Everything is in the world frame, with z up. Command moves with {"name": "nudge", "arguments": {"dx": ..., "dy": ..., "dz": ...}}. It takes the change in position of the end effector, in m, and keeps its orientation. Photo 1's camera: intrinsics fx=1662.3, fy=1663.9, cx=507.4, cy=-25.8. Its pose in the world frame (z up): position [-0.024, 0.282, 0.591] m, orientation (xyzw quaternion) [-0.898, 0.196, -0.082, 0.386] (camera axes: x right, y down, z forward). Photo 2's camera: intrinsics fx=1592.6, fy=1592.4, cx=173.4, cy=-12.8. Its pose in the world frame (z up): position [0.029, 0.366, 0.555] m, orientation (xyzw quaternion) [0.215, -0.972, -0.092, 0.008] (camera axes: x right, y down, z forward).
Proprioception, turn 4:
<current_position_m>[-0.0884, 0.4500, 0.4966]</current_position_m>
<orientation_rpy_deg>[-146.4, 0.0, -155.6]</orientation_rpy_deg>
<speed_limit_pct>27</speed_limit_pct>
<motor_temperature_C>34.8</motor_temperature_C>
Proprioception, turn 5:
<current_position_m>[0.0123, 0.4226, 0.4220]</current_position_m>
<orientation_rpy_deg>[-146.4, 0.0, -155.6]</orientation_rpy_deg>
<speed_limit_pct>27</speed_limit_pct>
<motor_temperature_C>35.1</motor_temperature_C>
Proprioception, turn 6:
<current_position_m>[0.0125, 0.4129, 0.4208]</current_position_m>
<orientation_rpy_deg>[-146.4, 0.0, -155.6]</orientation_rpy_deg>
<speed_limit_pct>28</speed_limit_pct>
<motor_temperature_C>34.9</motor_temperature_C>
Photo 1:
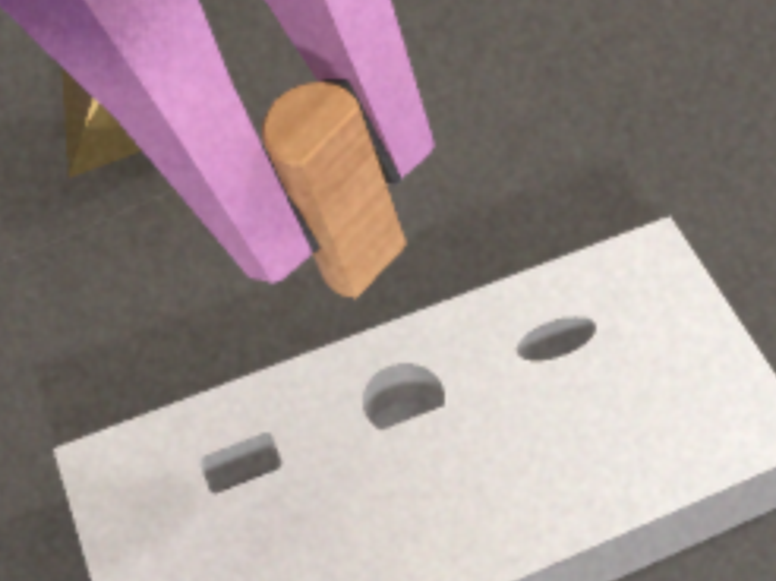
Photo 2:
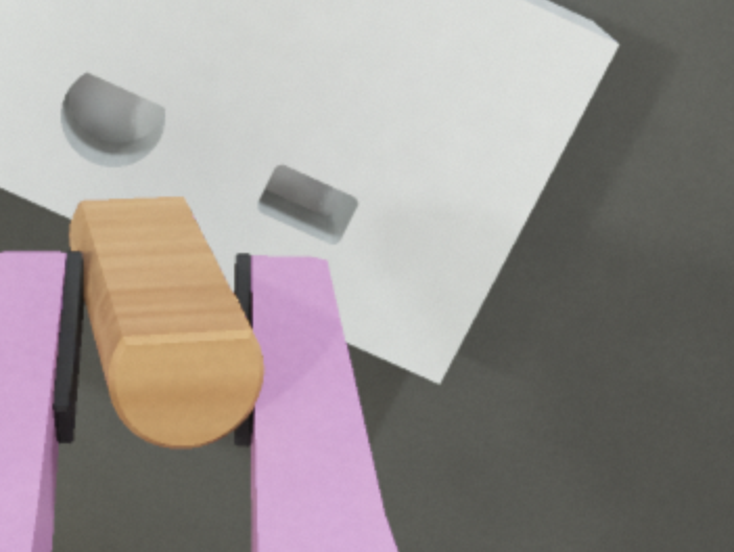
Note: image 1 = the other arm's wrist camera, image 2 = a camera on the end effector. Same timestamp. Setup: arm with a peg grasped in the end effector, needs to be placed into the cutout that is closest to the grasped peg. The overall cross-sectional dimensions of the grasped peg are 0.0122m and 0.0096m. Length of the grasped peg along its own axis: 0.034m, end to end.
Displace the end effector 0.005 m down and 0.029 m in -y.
{"name": "nudge", "arguments": {"dx": 0.0000, "dy": -0.0290, "dz": -0.0050}}
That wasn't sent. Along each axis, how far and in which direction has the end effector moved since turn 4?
[0.1009, -0.0371, -0.0758]
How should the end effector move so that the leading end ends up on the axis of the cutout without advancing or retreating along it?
{"name": "nudge", "arguments": {"dx": 0.0042, "dy": 0.0008, "dz": 0.0000}}
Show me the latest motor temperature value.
34.9 C
